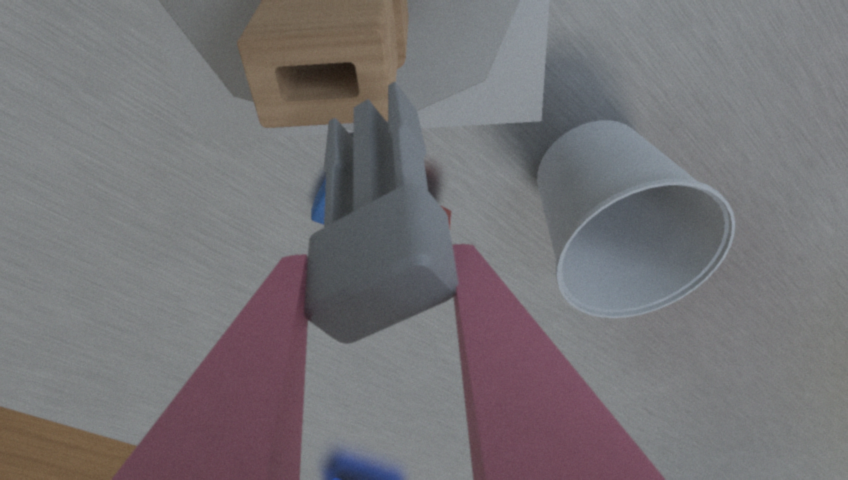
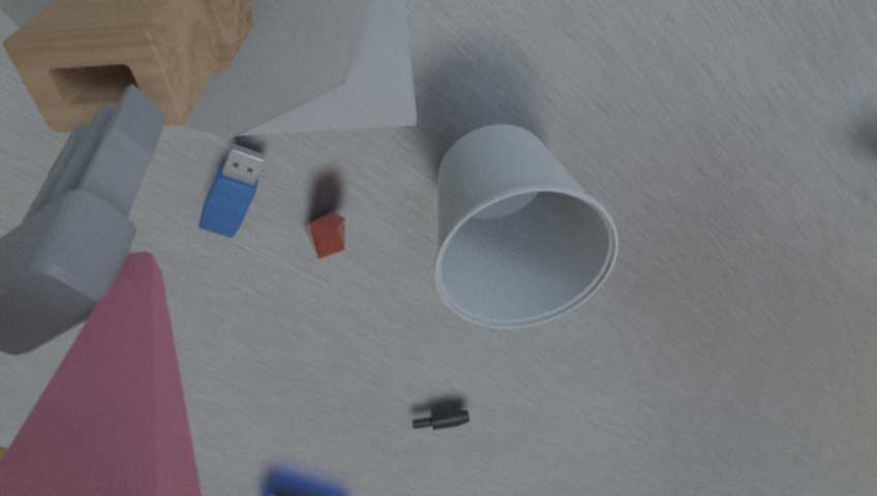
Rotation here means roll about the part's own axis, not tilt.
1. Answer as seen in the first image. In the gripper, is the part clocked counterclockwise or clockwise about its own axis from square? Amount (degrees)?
30° counterclockwise
